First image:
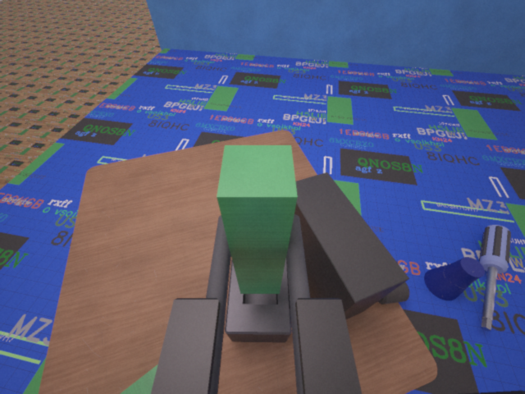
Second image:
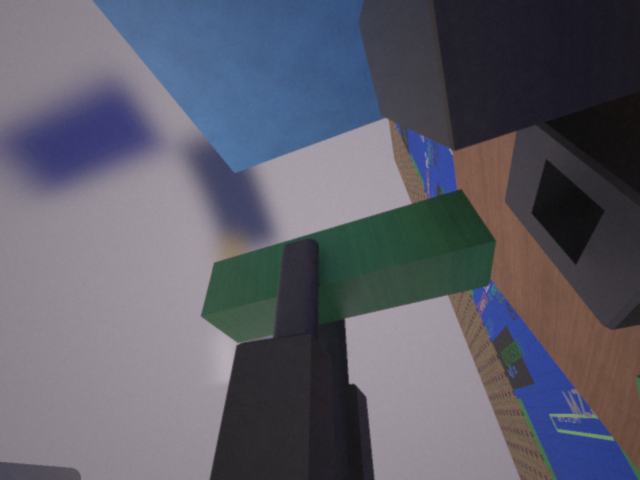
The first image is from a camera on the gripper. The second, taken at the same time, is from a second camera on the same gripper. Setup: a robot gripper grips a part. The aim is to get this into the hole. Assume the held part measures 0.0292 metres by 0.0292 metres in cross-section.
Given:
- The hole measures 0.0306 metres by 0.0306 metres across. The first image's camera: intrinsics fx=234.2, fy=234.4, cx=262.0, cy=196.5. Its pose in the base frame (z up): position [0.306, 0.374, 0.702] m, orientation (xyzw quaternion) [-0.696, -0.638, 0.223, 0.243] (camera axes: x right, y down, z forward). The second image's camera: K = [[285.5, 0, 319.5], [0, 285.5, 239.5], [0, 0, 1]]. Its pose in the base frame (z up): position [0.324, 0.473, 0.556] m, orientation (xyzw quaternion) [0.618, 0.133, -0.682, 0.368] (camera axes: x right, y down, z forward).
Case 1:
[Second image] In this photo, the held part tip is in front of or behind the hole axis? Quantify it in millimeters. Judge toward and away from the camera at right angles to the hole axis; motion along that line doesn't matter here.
0.7 mm in front

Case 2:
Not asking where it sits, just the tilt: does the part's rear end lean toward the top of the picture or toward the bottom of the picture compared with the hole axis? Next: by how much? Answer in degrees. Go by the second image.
0.0 degrees

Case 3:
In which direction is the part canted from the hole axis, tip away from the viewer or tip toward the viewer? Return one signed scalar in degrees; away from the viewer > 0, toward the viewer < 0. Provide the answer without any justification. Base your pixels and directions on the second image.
0.0

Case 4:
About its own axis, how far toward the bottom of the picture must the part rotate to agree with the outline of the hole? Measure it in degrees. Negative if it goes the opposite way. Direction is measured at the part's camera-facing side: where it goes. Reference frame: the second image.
0.6
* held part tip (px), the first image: (260, 274)
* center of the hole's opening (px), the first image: (260, 286)
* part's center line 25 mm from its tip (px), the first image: (259, 261)
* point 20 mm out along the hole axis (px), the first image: (260, 278)
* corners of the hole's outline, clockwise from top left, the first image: (244, 269), (277, 269), (278, 304), (242, 304)
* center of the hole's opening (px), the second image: (561, 212)
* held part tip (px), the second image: (475, 237)
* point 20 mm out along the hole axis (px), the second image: (505, 226)
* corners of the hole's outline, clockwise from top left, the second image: (546, 158), (604, 210), (575, 265), (531, 213)
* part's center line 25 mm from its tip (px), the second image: (413, 253)
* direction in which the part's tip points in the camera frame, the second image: [0.94, -0.27, -0.20]
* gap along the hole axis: 32.2 mm
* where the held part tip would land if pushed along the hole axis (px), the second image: (563, 214)
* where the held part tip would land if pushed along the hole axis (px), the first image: (260, 287)
